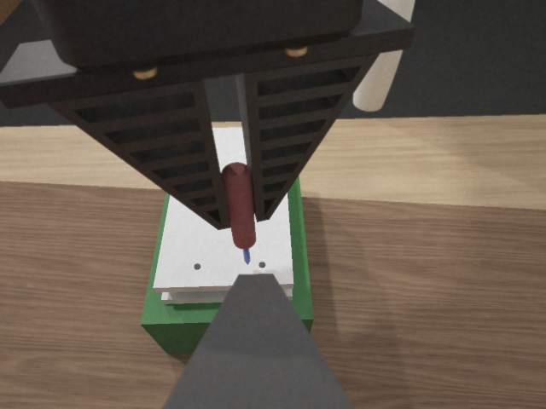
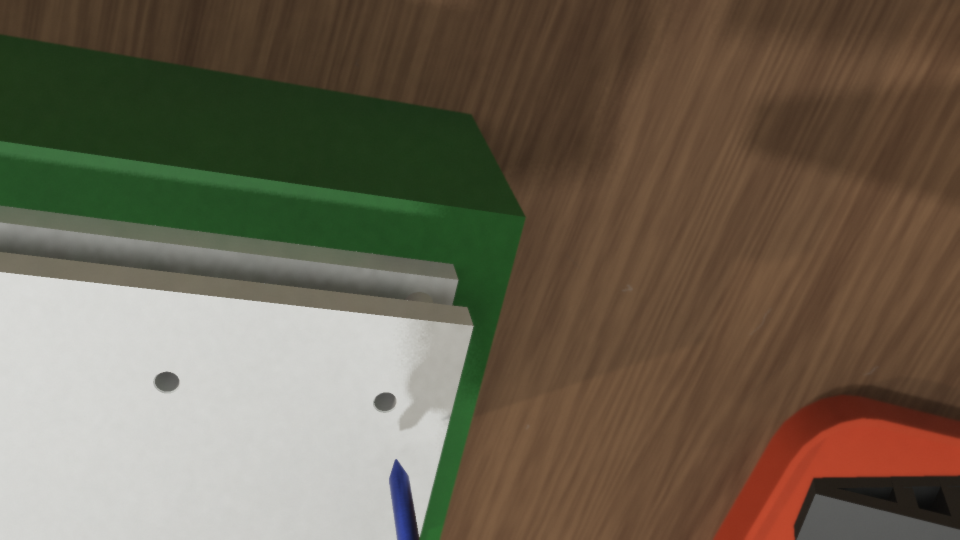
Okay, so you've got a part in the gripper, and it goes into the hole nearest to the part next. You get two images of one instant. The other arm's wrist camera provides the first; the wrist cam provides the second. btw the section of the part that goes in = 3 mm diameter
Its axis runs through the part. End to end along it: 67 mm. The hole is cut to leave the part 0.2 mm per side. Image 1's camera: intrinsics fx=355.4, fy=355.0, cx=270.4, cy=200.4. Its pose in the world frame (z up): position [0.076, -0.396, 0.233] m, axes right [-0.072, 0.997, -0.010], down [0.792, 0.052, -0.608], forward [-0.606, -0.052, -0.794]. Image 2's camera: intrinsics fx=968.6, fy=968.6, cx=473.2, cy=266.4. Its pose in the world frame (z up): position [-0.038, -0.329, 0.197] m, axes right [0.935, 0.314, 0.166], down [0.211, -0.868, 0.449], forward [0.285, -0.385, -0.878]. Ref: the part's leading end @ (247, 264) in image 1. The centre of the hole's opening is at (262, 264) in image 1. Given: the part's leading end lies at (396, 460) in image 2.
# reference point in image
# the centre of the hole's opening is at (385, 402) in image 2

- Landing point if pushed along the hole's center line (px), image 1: (248, 269)
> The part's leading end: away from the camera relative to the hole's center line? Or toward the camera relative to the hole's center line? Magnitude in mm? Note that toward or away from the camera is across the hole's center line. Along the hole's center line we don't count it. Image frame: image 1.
Toward, 1.8 mm
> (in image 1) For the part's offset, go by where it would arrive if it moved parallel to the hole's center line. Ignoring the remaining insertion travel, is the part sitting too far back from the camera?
No.
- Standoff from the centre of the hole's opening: 5.2 mm
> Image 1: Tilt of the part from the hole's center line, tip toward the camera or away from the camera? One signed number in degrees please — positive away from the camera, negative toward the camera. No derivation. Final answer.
0
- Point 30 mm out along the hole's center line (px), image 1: (260, 231)
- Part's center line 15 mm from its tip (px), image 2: (406, 528)
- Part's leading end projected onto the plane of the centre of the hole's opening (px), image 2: (392, 439)
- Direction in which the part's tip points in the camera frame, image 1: [0.01, 0.61, 0.79]
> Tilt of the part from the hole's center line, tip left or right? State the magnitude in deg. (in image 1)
0 degrees
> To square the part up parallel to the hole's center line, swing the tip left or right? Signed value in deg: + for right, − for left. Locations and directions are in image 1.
0
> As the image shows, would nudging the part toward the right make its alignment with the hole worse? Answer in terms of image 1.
No
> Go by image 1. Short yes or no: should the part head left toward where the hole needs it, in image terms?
No
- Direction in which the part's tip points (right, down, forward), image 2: [-0.17, -0.45, 0.88]
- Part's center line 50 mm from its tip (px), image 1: (239, 200)
